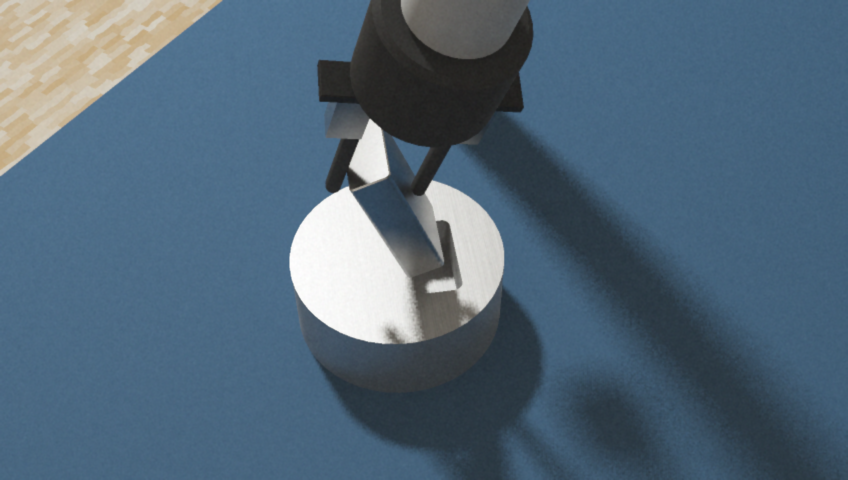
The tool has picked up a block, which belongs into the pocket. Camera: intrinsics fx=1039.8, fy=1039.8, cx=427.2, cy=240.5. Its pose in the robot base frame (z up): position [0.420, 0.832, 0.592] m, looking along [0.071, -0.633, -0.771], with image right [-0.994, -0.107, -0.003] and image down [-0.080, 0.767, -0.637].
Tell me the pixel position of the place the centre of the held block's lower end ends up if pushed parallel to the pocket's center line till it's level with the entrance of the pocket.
[420, 255]

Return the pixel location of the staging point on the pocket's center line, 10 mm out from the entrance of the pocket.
[433, 245]

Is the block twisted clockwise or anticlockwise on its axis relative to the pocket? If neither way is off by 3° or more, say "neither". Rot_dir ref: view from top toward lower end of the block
neither

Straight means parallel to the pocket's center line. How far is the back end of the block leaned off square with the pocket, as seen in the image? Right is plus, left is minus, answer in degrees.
-21°

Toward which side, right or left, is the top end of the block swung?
left

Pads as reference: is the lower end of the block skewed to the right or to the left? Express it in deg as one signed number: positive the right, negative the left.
+33

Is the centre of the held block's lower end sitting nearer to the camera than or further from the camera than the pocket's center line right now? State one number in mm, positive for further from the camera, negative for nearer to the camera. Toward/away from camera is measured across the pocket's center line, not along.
+0.5

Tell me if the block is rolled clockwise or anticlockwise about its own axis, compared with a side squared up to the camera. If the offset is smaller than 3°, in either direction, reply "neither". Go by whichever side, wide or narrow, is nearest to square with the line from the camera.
clockwise

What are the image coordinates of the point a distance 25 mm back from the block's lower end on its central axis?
[405, 216]

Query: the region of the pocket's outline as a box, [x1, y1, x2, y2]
[404, 219, 463, 294]

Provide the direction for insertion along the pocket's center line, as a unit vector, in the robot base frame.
[0.00, 0.00, -1.00]

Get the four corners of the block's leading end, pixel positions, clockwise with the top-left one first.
[398, 217], [431, 205], [443, 265], [408, 278]

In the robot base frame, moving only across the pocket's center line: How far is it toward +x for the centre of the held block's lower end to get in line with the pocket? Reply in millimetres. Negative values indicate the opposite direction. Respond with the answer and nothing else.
-7.9

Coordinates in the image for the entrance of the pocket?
[433, 255]

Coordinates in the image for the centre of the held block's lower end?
[420, 241]

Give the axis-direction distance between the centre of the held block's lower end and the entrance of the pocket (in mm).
14.0

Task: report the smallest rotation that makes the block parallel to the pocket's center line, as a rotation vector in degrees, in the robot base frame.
[3, -21, 0]

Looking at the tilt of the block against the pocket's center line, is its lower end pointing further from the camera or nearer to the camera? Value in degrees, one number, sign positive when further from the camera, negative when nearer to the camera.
+1

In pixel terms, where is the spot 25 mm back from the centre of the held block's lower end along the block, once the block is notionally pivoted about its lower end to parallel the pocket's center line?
[419, 214]
